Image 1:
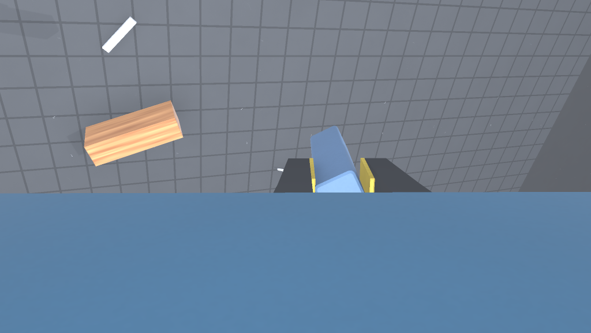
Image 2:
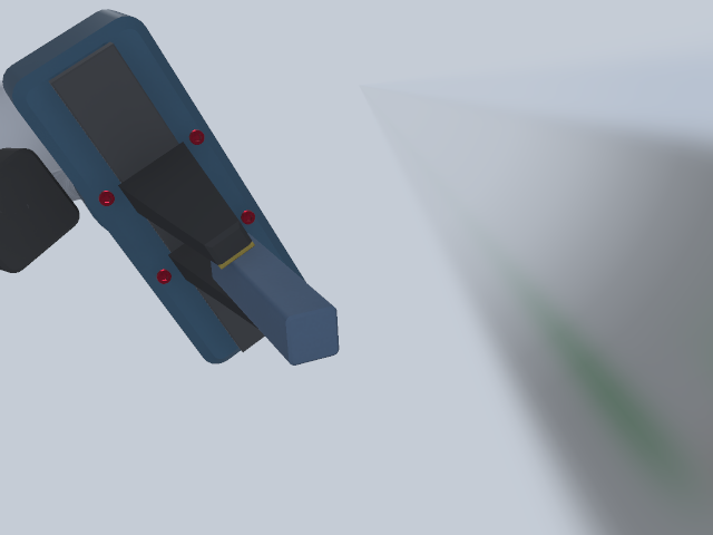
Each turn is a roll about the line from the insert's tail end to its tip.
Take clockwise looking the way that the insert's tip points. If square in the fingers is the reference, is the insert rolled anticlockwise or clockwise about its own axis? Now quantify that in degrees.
26 degrees anticlockwise

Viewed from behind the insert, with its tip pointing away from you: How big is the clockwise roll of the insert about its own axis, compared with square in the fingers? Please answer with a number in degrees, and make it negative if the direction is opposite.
-26

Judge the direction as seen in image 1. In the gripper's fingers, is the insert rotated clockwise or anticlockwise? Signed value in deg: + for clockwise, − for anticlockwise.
-26
